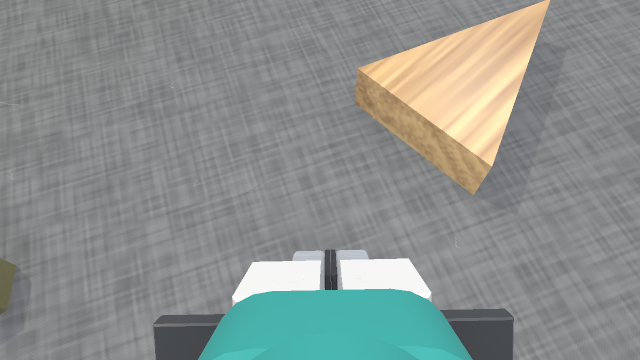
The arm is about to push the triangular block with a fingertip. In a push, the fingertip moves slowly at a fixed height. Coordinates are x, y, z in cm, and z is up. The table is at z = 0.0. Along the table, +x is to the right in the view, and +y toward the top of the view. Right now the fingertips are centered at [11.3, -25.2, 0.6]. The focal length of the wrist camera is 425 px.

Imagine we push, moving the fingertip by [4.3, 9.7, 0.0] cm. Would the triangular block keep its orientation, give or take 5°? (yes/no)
no
